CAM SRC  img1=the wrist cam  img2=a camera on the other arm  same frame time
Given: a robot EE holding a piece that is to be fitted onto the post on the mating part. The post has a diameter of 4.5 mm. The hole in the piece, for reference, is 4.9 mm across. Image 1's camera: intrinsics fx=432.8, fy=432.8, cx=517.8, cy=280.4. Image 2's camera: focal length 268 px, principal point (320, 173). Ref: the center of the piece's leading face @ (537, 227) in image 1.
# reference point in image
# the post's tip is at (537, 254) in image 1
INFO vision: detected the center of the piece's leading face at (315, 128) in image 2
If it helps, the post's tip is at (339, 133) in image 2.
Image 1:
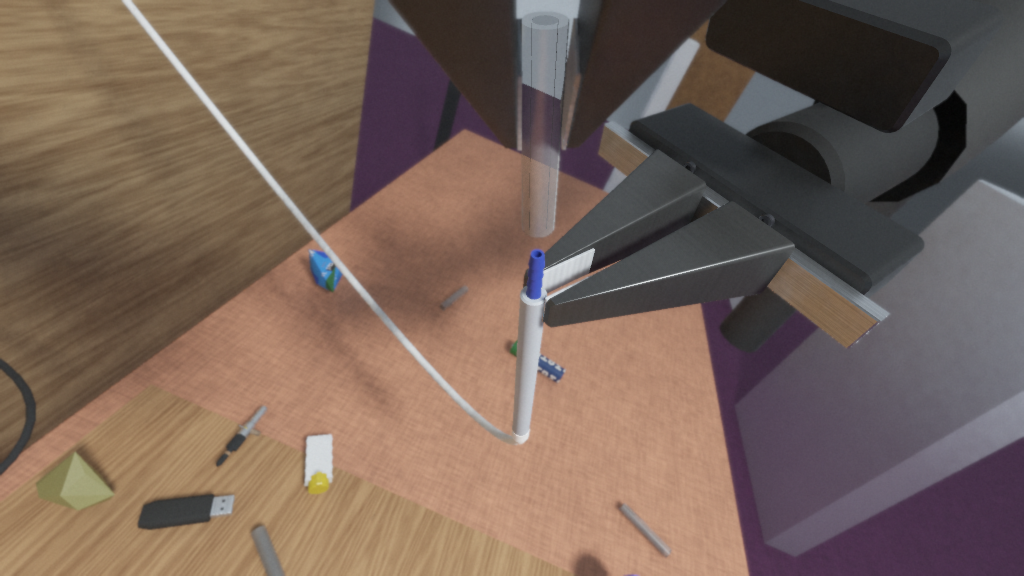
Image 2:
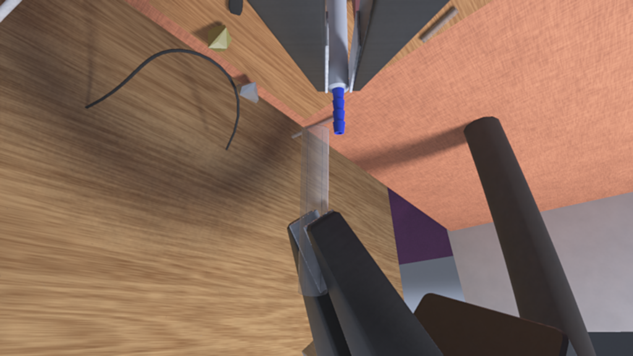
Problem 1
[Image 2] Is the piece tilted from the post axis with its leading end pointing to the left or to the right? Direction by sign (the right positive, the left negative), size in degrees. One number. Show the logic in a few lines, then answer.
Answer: Leading end at (315, 128)
50 mm back along its center line: (312, 287)
If it were straight, that would be at (316, 288)
The difference has a component of 3.8 px to the left
At about 3.31 px/mm, that's 3.8 / 3.31 = 1.1 mm
Its back end leans asin(1.1 / 50) = 1° that way, so its leading end points to the right
Answer: 1
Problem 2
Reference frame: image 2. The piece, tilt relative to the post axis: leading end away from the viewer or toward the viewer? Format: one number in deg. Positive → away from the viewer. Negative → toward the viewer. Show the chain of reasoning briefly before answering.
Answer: Leading end at (315, 128)
50 mm back along its center line: (312, 287)
If it were straight, that would be at (316, 288)
The difference has a component of 1.4 px away from the viewer
At about 0.81 px/mm, that's 1.4 / 0.81 = 1.7 mm
Its back end leans asin(1.7 / 50) = 2° that way, so its leading end points toward the viewer
Answer: -2
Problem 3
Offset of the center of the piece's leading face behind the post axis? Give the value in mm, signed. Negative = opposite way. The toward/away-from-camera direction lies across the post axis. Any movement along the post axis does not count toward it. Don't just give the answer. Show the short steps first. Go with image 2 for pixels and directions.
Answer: Image 2: leading end at (315, 128), post at (339, 133)
Image 1: leading end at (537, 227), post at (537, 254)
Let g be the gap along the axis, d the offset away from image 2's camera, and s the offset to the right in image 2
s ≈ -8.1 mm
In image 2 it looks -1.7 mm out along the axis: 0.95 g + 0.32 d + 0.01 s = -1.7
In image 1 it looks -0.6 mm across the axis (right is positive): -0.77 d + 0.63 s = -0.6
Solving: g = 0.3 mm, d = -5.8 mm
Answer: -5.8
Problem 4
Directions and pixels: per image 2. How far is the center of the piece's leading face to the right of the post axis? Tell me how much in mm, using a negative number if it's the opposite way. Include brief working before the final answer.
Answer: Leading end at (315, 128), post at (339, 133)
Gap along the axis ≈ 0.3 mm
Pushed straight on, it lands at (315, 127)
Its miss has a component of 23.7 px to the left
Scale that way ≈ 2.92 px/mm
Offset = 23.7 / 2.92 = 8.1 mm
Answer: -8.1
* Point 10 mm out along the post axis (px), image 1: (540, 225)
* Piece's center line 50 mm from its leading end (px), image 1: (544, 28)
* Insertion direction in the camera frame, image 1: [-0.03, 0.64, 0.76]
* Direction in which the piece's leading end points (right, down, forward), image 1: [0.01, 0.64, 0.76]
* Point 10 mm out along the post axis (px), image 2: (339, 160)
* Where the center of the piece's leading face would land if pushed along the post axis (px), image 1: (537, 227)
